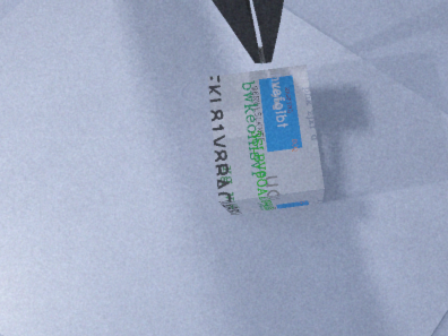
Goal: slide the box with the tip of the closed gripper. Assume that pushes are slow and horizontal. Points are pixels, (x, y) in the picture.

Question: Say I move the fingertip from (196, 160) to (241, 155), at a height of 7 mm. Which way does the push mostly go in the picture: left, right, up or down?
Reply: right

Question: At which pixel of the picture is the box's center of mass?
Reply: (267, 142)

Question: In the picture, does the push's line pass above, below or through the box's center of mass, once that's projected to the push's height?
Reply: Through it

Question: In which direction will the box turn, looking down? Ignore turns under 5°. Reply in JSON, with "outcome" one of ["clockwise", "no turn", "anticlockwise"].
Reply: {"outcome": "no turn"}
